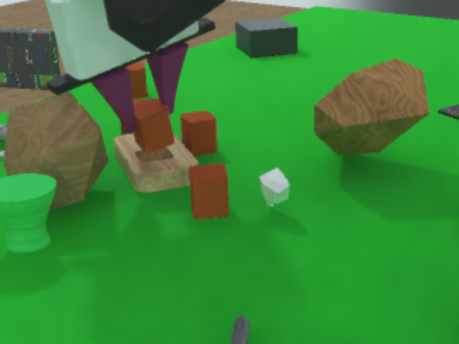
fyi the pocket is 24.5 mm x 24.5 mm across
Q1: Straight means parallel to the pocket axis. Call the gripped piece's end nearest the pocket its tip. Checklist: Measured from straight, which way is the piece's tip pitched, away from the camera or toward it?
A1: The tip is pitched 11° away from the camera.

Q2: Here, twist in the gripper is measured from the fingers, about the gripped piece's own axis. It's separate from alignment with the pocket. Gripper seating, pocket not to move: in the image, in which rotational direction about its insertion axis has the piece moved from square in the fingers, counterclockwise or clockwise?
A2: Clockwise

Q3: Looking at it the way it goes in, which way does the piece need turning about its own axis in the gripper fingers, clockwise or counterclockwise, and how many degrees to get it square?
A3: 11° counterclockwise

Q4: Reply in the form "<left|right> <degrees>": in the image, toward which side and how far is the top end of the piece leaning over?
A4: left 7
